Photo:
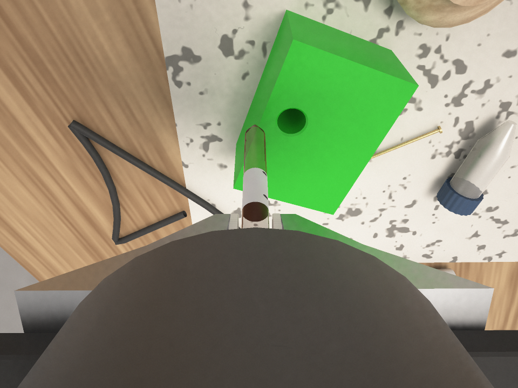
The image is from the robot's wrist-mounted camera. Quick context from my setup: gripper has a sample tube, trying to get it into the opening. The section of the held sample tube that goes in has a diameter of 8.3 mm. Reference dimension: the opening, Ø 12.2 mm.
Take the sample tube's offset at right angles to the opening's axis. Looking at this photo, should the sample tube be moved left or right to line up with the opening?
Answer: It should be moved right.
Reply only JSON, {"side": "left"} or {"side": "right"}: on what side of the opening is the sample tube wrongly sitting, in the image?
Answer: {"side": "left"}
